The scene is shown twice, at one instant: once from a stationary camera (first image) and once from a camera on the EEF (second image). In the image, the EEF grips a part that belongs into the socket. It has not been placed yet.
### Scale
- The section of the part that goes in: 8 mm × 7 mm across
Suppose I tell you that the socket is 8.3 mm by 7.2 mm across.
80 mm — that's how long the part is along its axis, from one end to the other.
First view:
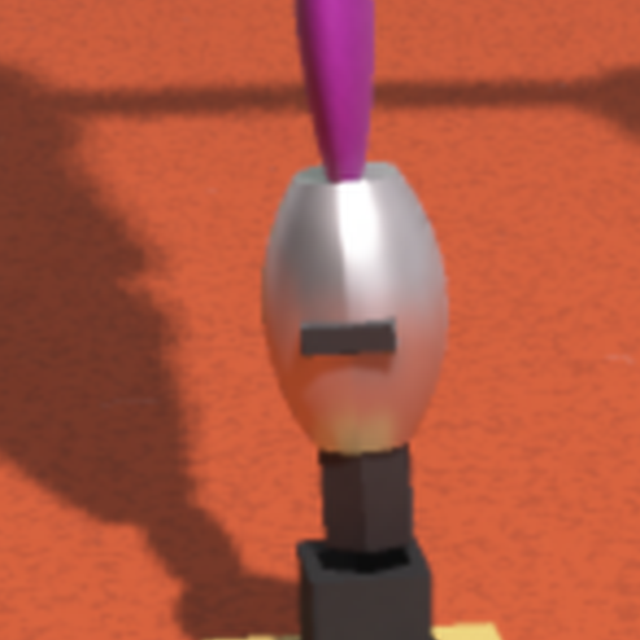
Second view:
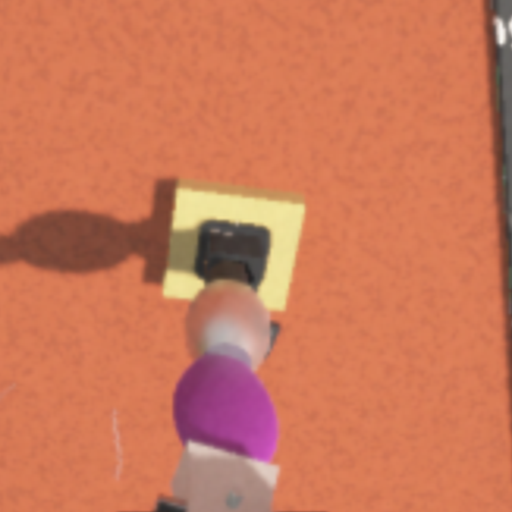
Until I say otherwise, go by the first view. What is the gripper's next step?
Swing the part's tail end 2° right, pivoting on its tip. Turn it 11° counterclockwise, as seen from its tail end. Shift the part 0.6 mm left and 1.3 mm closer to the camera. Then push it straight in.
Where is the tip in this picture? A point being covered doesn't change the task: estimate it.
[370, 538]
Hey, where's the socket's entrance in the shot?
[363, 558]
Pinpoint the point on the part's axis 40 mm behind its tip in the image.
[336, 37]
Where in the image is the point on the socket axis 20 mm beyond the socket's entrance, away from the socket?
[356, 312]
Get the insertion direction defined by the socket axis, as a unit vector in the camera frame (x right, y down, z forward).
[0.05, 0.96, 0.26]
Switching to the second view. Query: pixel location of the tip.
[228, 275]
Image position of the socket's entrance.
[233, 276]
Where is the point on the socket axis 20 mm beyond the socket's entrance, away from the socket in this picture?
[236, 330]
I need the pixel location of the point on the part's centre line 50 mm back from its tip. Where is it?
[224, 438]
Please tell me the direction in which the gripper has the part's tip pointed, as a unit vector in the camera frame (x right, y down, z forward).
[0.05, -0.54, 0.84]
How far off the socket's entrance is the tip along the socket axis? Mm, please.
1.2 mm
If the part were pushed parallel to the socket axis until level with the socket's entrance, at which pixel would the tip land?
[228, 272]
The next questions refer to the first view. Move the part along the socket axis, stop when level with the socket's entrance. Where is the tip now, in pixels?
[370, 552]
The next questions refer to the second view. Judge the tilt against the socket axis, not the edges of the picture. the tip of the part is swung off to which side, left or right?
right
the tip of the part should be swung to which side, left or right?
left
